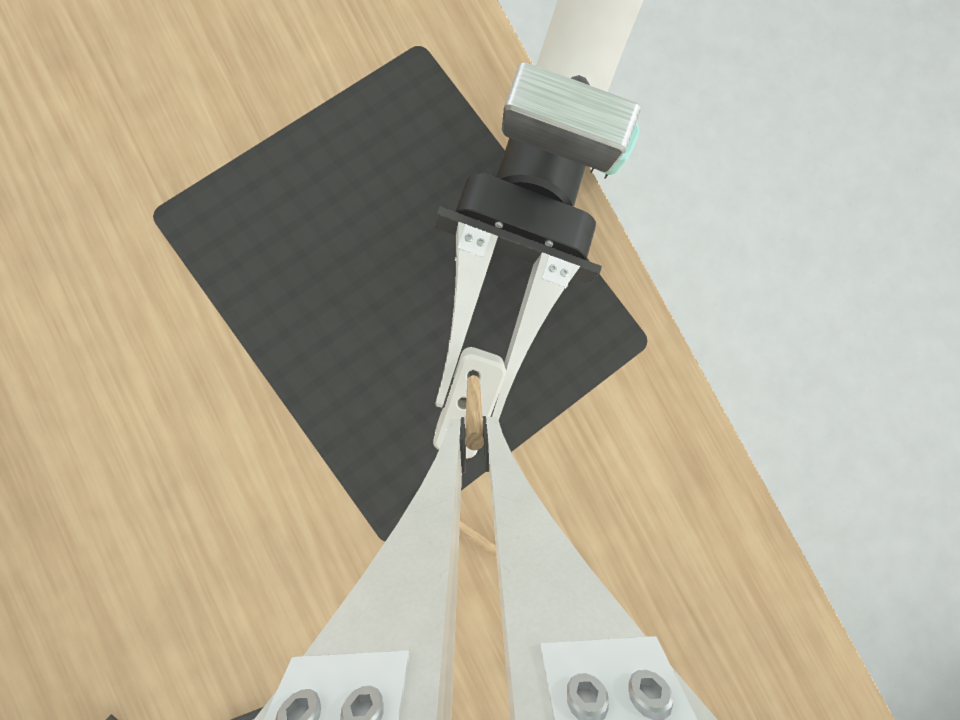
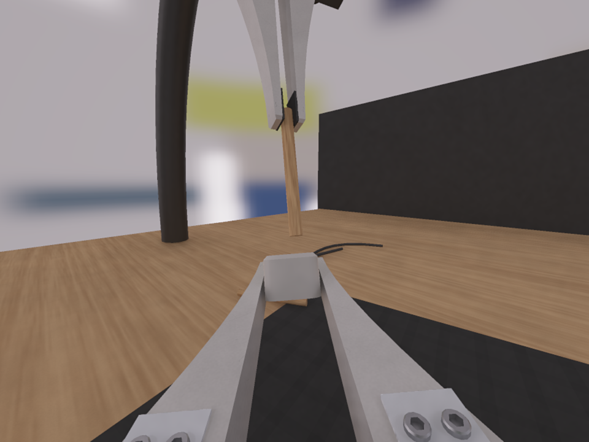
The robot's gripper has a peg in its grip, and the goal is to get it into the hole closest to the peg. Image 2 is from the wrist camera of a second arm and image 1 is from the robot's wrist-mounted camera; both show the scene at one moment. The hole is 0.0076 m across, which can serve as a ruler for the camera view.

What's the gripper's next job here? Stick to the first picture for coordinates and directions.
It's lined up and straight, so slide it straight in.
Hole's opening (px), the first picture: (473, 376)
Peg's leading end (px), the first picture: (473, 381)
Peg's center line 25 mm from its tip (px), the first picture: (473, 396)
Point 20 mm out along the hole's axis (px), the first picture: (473, 387)
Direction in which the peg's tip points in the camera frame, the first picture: [-0.02, -0.24, 0.97]
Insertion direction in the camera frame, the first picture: [-0.02, -0.24, 0.97]
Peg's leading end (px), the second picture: (296, 235)
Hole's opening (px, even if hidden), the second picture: (297, 253)
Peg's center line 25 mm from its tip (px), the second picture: (292, 191)
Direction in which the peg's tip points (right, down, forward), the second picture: [0.08, 0.98, -0.16]
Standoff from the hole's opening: 9.8 mm
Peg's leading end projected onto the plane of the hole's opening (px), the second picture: (297, 253)
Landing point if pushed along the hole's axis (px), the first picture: (473, 376)
